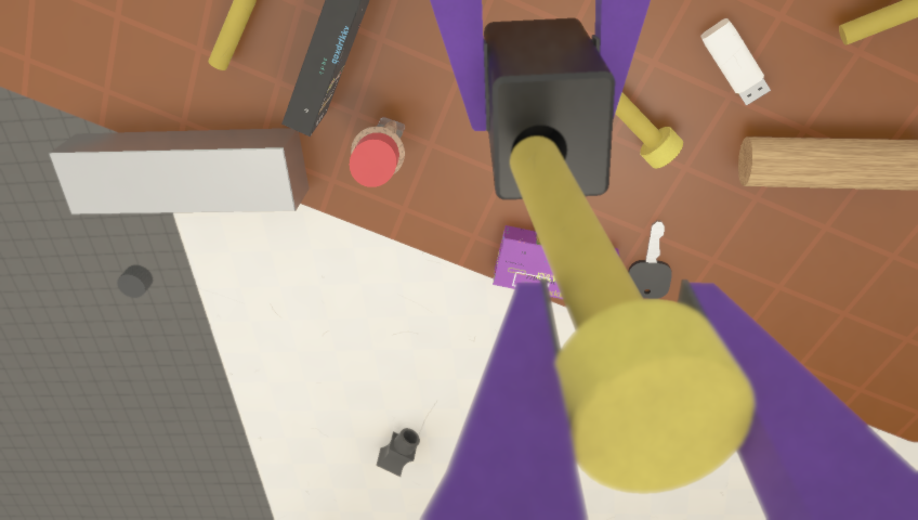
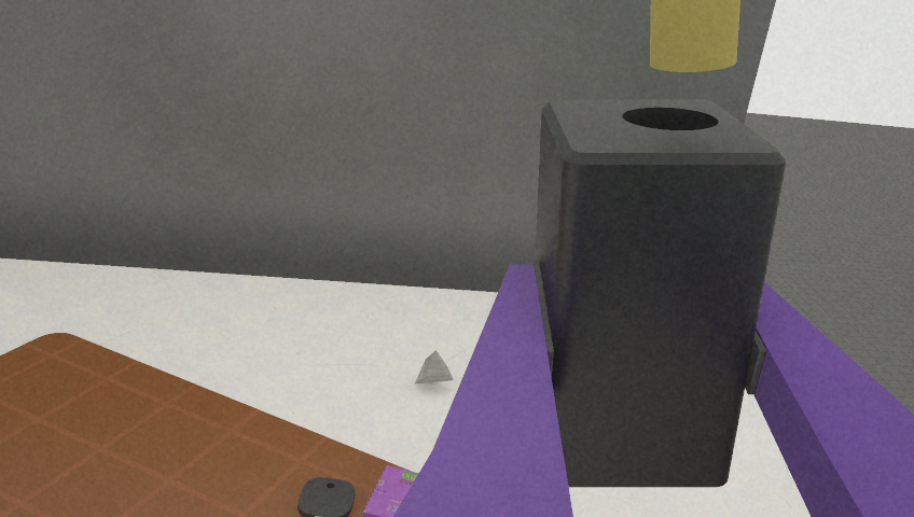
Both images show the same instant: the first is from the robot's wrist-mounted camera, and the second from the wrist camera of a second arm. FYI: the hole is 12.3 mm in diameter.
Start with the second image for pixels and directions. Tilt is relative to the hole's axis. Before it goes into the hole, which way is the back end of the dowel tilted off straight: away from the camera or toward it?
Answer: The back end is tilted 2° toward the camera.
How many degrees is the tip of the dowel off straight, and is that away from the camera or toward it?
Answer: 2°, away from the camera
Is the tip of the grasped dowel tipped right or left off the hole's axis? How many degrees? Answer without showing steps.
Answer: right, 5°
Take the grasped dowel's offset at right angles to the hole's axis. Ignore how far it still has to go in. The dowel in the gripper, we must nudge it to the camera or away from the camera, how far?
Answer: Away from the camera, 0.8 mm.
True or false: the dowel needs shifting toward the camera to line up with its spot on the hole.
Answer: False
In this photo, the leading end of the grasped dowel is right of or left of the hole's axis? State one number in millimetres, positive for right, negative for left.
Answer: 2.0
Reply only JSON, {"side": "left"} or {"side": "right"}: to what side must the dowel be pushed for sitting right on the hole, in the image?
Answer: {"side": "left"}
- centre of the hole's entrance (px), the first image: x=539, y=151
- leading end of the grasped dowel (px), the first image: x=534, y=160
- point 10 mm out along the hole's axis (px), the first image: x=544, y=170
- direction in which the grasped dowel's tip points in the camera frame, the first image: [-0.10, -0.49, 0.87]
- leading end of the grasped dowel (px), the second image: x=692, y=62
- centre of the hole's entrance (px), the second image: x=669, y=118
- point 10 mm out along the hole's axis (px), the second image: x=678, y=39
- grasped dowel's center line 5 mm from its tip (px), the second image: x=694, y=21
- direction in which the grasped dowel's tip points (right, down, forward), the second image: [0.09, 0.90, 0.42]
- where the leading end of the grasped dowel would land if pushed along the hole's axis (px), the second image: x=685, y=120
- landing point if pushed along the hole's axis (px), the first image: x=531, y=146
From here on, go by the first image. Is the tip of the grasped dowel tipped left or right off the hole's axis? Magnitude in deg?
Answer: left, 5°
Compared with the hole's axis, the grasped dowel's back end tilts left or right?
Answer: right
